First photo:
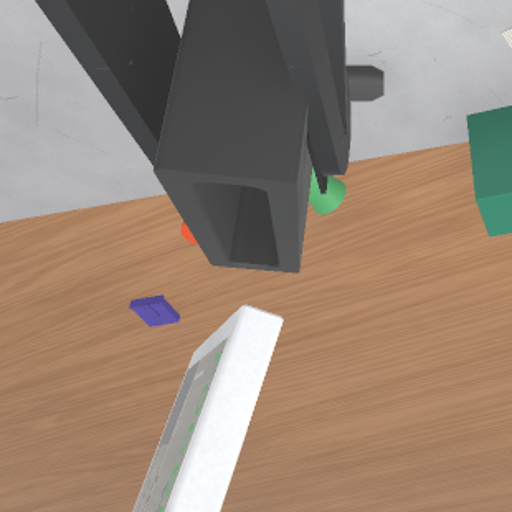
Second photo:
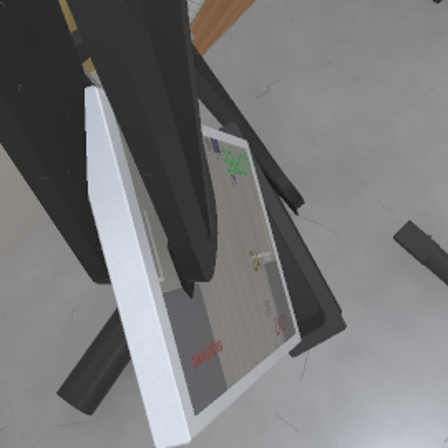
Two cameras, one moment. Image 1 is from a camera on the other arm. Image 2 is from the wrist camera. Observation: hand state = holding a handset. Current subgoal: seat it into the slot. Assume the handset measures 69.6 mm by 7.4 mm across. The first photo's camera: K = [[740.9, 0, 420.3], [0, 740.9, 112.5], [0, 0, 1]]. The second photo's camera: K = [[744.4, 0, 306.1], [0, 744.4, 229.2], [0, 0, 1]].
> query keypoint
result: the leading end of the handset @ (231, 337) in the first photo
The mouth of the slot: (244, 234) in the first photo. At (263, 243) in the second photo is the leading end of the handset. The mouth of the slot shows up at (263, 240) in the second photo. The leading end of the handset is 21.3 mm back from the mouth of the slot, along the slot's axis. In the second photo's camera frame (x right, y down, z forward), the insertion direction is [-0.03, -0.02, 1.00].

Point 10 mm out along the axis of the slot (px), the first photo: (236, 280)
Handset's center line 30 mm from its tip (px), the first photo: (173, 496)
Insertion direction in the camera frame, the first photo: [0.06, -0.92, 0.38]
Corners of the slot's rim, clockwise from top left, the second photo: (197, 157), (228, 140), (328, 322), (297, 339)
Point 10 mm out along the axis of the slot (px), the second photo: (262, 241)
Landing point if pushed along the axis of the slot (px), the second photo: (265, 240)
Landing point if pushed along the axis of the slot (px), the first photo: (247, 235)

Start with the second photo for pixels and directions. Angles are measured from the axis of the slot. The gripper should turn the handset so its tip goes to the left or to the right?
So the tip goes to the left.

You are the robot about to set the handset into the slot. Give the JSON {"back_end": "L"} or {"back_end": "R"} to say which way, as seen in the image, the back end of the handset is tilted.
{"back_end": "L"}

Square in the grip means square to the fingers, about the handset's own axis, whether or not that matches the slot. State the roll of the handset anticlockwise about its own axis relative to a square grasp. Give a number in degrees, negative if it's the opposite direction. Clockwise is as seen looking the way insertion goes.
+14

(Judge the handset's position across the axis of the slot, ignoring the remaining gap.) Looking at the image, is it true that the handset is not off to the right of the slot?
No

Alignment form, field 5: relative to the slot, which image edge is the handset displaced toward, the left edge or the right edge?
Right edge

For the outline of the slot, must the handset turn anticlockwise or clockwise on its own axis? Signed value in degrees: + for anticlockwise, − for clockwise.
+13
